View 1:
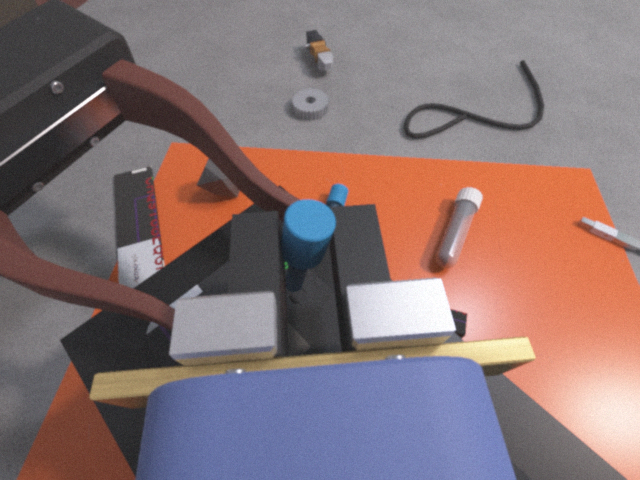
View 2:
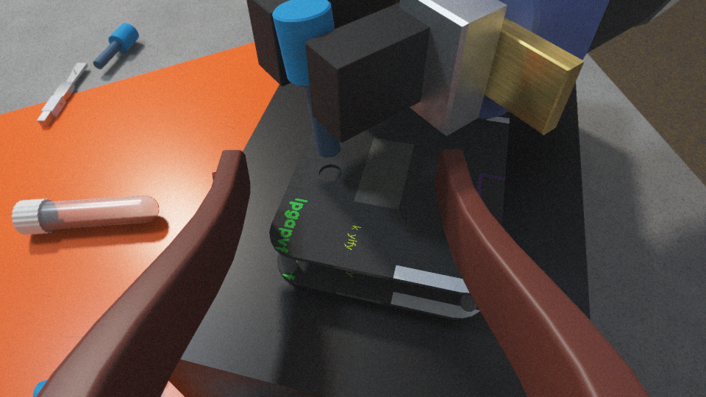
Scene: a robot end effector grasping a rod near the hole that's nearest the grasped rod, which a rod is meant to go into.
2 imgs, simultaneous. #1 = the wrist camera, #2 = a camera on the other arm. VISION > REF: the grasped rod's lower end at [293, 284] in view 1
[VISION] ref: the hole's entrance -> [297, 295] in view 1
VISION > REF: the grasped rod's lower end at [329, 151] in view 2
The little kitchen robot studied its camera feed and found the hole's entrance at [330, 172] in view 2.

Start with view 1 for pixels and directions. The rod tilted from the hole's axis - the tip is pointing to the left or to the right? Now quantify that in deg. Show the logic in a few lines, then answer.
Tip at [293, 284]
30 mm back along its center line: [303, 246]
If it were straight, that would be at [286, 246]
The difference has a component of 16.2 px to the right
At about 3.02 px/mm, that's 16.2 / 3.02 = 5.4 mm
Its upper end leans asin(5.4 / 30) = 10° that way, so its tip points to the left
Final answer: 10 degrees left

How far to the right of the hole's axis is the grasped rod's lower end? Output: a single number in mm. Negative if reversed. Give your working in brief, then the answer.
Tip at [293, 284], hole at [297, 295]
Gap along the axis ≈ 11.4 mm
Pushed straight in, it lands at [295, 295]
Its miss has a component of 2.3 px to the left
Scale that way ≈ 2.33 px/mm
Offset = 2.3 / 2.33 = 1.0 mm
Final answer: -1.0
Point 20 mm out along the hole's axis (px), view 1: [294, 275]
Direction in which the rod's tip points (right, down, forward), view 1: [-0.17, 0.53, 0.83]
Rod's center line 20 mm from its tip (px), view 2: [318, 96]
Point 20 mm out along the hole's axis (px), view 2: [326, 129]
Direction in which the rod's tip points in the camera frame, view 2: [0.12, 0.73, 0.67]
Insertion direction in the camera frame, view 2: [0.02, 0.62, 0.78]
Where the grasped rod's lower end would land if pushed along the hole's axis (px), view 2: [331, 174]

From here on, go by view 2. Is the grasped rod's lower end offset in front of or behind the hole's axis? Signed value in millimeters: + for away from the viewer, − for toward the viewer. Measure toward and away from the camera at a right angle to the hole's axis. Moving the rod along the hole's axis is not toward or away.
-1.0

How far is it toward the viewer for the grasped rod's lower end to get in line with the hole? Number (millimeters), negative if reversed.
-1.0
